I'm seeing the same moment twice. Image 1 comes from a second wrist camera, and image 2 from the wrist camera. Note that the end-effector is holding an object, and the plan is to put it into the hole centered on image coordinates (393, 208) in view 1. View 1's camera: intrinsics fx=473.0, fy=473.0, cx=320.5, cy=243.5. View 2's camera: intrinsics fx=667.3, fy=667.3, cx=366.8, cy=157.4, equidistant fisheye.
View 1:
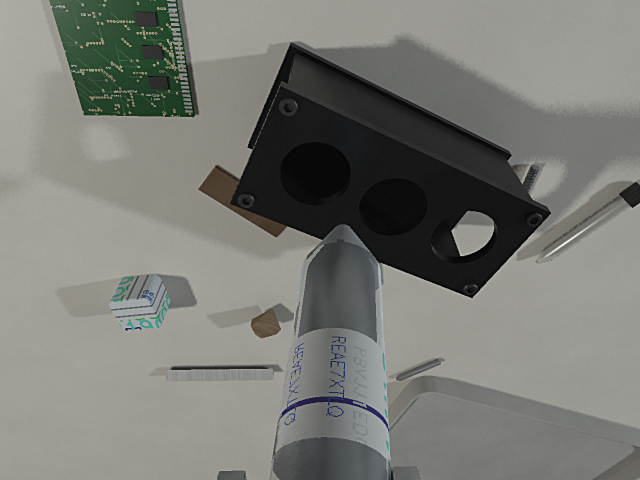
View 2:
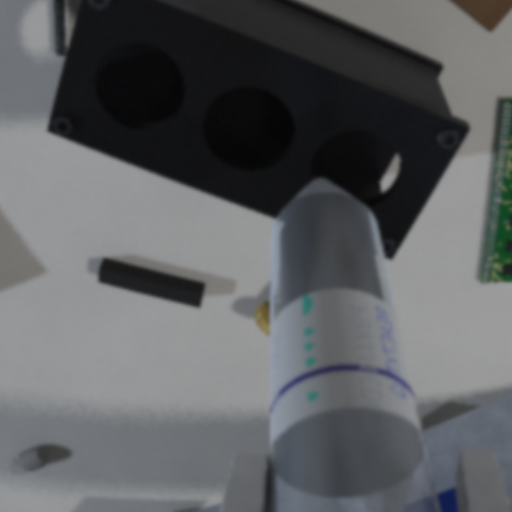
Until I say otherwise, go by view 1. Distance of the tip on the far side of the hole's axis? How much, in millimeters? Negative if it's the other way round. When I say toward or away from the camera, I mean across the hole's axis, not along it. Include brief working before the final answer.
View 1: tip at x=342, y=231, hole at x=393, y=208
View 2: tip at x=320, y=188, hole at x=248, y=130
Let g be the gap along the axis, d the offset away from view 1's camera, and s the offset to the right in view 1
s ≈ -20.8 mm
In view 1 it looks 4.6 mm out along the axis: 0.56 g + 0.83 d + 0.08 s = 4.6
In view 2 it looks 11.2 mm out along the axis: 0.45 g - 0.8 d + 0.4 s = 11.2
Solving: g = 25.8 mm, d = -9.9 mm
Final answer: -9.9

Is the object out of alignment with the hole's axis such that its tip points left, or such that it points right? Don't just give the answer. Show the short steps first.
Tip at x=342, y=231
50 mm back along its center line: x=337, y=333
If it were straight, that would be at x=347, y=332
The difference has a component of 9.8 px left
At about 3.44 px/mm, that's 9.8 / 3.44 = 2.8 mm
Its tail end leans asin(2.8 / 50) = 3° that way, so its tip points right
Final answer: right

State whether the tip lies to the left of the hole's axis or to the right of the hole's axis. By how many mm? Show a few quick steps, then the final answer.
Tip at x=342, y=231, hole at x=393, y=208
Gap along the axis ≈ 25.8 mm
Pushed straight in, it lands at x=341, y=195
Its miss has a component of 49.9 px left
Scale that way ≈ 2.39 px/mm
Offset = 49.9 / 2.39 = 20.9 mm
Final answer: left, 20.9 mm
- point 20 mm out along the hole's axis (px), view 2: x=241, y=161
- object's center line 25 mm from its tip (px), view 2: x=325, y=240
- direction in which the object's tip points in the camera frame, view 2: [-0.11, -0.47, 0.88]
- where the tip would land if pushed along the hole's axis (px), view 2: x=321, y=145

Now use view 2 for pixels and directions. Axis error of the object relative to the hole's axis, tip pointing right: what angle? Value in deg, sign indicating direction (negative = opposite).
-3

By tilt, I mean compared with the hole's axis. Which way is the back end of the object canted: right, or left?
It's canted right.

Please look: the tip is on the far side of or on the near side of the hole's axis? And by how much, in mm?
far side, 2.4 mm
